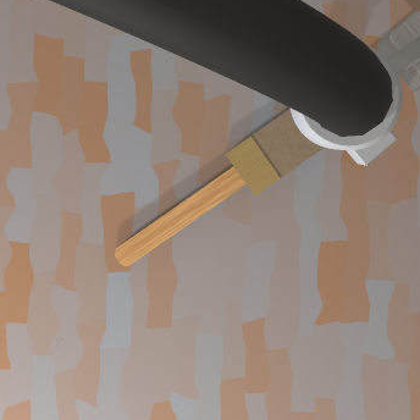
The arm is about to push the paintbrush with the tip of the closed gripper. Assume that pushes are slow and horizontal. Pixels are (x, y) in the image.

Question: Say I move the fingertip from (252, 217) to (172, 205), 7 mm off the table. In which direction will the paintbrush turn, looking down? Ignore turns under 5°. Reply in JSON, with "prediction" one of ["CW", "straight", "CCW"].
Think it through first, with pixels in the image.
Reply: In the image, it goes mostly left.
The center of mass is at (233, 179).
The push's line passes below the center of mass.
Pushing left, below the center of mass, turns it clockwise.
Answer: {"prediction": "CW"}
